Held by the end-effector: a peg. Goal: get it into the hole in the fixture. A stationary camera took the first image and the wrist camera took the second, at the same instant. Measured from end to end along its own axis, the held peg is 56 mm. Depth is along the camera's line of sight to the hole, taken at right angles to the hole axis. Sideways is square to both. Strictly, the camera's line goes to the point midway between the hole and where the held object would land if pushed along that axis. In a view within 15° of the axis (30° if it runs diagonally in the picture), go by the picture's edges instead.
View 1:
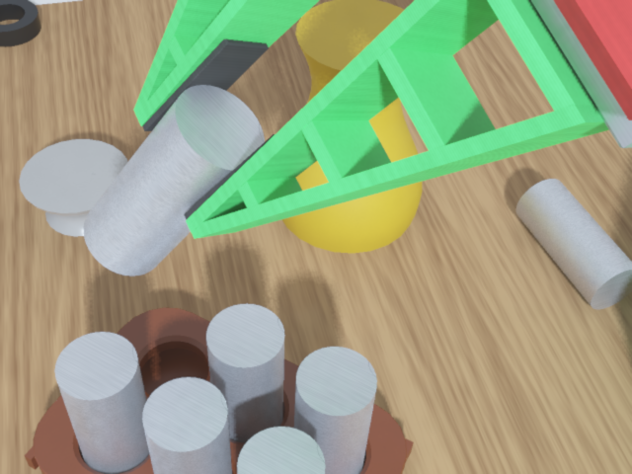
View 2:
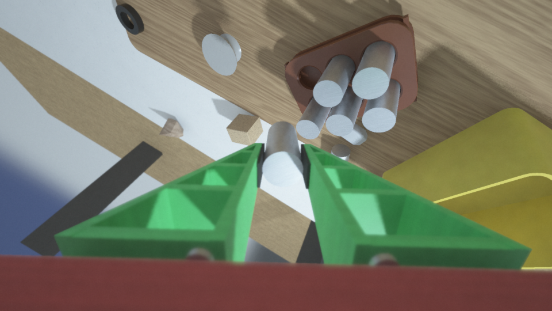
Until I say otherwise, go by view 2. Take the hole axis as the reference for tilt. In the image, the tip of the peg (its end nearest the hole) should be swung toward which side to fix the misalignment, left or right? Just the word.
right
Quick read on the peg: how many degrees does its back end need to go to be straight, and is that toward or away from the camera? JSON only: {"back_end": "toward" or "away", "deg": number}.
{"back_end": "away", "deg": 31.3}
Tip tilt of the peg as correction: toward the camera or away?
As correction, the tip should be tilted 31.3° toward the camera.
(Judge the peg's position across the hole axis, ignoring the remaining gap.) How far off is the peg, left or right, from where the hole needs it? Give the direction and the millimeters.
6.8 mm right
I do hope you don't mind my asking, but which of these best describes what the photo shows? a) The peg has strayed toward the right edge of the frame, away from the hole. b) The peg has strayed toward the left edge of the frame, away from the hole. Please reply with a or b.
a
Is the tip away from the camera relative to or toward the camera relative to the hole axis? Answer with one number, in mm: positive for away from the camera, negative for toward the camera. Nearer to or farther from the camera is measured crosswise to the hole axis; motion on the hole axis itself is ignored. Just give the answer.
7.1
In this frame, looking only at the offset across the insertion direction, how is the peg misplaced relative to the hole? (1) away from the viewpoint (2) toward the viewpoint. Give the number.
1
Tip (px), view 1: (124, 237)
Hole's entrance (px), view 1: (172, 367)
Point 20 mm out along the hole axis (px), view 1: (167, 335)
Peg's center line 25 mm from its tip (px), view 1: (163, 193)
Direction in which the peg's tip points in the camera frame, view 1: [-0.56, 0.46, 0.68]
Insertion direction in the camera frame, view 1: [-0.04, 0.67, 0.74]
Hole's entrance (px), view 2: (309, 79)
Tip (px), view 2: (282, 135)
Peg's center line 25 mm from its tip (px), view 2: (282, 147)
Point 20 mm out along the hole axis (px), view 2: (303, 89)
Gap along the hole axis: 77.5 mm
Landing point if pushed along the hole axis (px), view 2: (311, 88)
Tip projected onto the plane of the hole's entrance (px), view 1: (153, 385)
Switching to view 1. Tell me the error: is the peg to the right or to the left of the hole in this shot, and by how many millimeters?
To the left, 7.9 millimeters
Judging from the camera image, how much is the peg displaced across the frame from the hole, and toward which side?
7.9 mm toward the left
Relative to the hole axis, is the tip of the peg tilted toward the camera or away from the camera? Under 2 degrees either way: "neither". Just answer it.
Away
